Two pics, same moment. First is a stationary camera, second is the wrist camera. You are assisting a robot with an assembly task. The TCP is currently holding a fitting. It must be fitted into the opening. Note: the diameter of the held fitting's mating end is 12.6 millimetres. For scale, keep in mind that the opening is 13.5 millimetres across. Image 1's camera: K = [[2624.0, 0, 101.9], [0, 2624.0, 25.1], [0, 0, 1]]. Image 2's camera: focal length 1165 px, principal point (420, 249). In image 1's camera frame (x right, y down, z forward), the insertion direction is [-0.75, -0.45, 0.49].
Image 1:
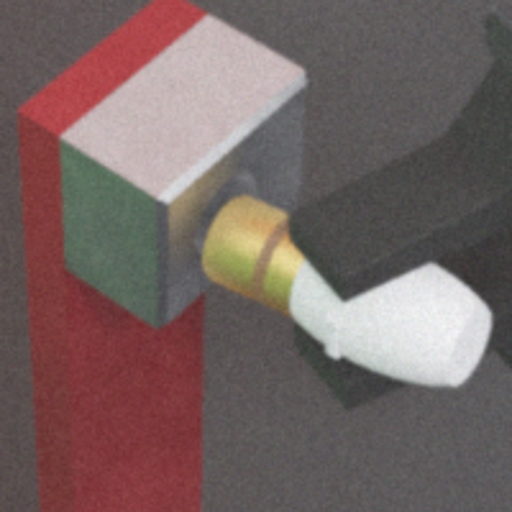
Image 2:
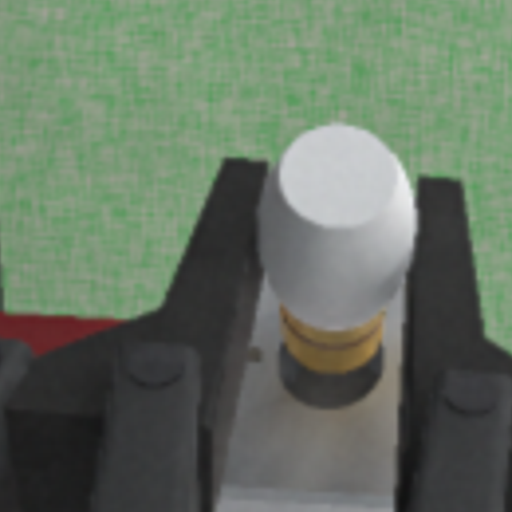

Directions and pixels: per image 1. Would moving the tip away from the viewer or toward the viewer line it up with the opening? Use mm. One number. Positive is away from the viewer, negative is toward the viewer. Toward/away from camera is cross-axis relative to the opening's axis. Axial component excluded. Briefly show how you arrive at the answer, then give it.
Image 1: tip at (227, 236), opening at (226, 214)
Image 2: tip at (332, 326), opening at (330, 359)
Let g be the gap along the axis, d the offset away from image 1's camera, and s the offset downward in image 1
s ≈ 2.6 mm
In image 1 it looks 1.8 mm out along the axis: 0.91 g + 0.42 d = 1.8
In image 2 it looks 0.8 mm across the axis (right is positive): -0.93 d - 0.37 s = 0.8
Solving: g = 2.9 mm, d = -1.9 mm
=> 1.9

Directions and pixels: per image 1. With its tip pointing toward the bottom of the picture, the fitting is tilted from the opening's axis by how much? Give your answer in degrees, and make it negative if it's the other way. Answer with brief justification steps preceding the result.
Tip at (227, 236)
30 mm back along its center line: (414, 321)
If it were straight, that would be at (402, 346)
The difference has a component of 28.0 px toward the top of the picture
At about 7.55 px/mm, that's 28.0 / 7.55 = 3.7 mm
Its tail end leans asin(3.7 / 30) = 7° that way, so its tip points toward the bottom of the picture
=> 7

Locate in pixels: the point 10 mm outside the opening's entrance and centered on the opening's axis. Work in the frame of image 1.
(282, 249)

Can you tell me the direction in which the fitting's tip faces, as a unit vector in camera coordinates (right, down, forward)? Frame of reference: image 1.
[-0.80, -0.33, 0.49]

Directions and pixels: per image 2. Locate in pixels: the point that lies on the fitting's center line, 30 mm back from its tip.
(337, 215)

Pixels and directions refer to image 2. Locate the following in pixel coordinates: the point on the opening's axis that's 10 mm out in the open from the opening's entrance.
(325, 322)

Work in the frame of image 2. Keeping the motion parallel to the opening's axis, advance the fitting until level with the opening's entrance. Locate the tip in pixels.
(334, 337)

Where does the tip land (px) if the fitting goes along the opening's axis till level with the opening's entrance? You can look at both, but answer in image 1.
(211, 226)
